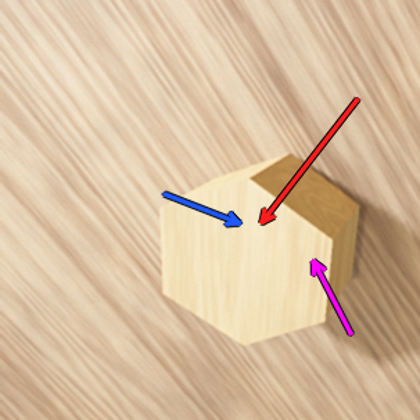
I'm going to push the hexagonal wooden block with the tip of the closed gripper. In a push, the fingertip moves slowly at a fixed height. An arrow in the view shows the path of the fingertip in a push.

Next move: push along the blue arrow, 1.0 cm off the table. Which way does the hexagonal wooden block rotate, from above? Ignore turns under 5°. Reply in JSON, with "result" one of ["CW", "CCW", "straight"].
{"result": "straight"}
